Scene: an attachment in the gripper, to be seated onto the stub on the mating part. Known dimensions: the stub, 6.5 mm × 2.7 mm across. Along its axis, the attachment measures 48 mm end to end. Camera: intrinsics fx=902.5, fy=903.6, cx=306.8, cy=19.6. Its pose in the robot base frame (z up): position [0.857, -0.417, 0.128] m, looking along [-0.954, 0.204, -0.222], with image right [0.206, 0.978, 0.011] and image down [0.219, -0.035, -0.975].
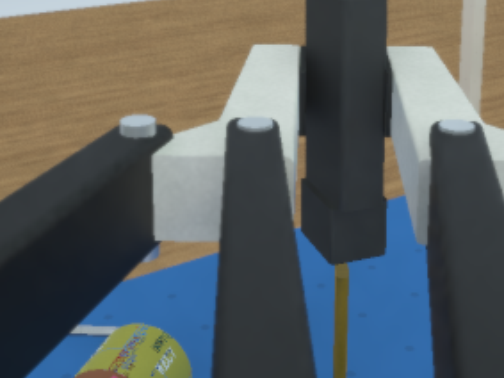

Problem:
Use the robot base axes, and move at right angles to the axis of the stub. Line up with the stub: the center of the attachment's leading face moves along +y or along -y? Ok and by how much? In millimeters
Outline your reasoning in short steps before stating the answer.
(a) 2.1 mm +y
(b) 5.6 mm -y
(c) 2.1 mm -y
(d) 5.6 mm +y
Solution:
Move right ≈ 0.1 mm, along [0.25, 0.97, 0.00]
Move to the far side ≈ 7.9 mm, along [-0.97, 0.25, 0.00]
y: 0.1 × 0.97 + 7.9 × 0.25 = 2.1 mm
Answer: a
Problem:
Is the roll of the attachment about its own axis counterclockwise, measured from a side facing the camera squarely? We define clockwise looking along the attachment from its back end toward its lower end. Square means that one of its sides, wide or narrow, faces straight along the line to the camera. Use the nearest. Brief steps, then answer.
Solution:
Across its lower end, its midline runs from x=314, y=248 to x=369, y=237
Square to the camera, that would run from x=312, y=242 to x=372, y=243
So it's rolled about 24° counterclockwise
Answer: yes
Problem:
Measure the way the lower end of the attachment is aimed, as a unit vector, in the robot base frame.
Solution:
[0.00, 0.01, -1.00]
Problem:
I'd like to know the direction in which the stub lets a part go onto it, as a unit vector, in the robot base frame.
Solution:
[0.00, 0.00, -1.00]
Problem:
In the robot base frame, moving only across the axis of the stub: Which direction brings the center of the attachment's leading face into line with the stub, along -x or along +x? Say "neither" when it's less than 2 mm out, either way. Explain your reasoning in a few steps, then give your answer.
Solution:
Move right ≈ 0.1 mm, along [0.25, 0.97, 0.00]
Move to the far side ≈ 7.9 mm, along [-0.97, 0.25, 0.00]
x: 0.1 × 0.25 + 7.9 × -0.97 = -7.6 mm
Answer: -x
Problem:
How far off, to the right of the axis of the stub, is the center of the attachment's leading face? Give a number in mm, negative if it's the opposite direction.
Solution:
-0.1
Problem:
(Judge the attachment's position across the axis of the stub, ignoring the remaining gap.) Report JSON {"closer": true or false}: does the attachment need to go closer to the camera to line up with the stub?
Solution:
{"closer": false}
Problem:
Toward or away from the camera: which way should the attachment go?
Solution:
Away from the camera
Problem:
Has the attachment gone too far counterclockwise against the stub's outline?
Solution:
Yes
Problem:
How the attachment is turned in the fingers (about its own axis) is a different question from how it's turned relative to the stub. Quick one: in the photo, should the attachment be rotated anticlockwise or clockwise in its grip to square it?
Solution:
It should be rotated clockwise in its grip.
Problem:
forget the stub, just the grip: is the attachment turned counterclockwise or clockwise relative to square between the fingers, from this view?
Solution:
counterclockwise
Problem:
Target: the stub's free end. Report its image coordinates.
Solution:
x=342, y=270
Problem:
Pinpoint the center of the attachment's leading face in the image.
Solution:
x=342, y=243
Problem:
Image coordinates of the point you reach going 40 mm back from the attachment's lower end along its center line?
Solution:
x=344, y=34
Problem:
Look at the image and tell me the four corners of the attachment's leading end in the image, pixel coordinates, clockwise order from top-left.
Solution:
x=299, y=231, x=352, y=221, x=387, y=255, x=330, y=266
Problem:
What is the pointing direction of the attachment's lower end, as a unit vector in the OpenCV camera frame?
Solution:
[0.00, 0.97, 0.22]
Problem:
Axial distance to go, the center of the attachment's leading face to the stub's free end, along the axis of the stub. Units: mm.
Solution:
9.8 mm
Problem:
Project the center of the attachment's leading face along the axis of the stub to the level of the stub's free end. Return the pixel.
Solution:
x=341, y=290
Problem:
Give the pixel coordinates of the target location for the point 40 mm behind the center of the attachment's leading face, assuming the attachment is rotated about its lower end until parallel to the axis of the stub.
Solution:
x=346, y=34
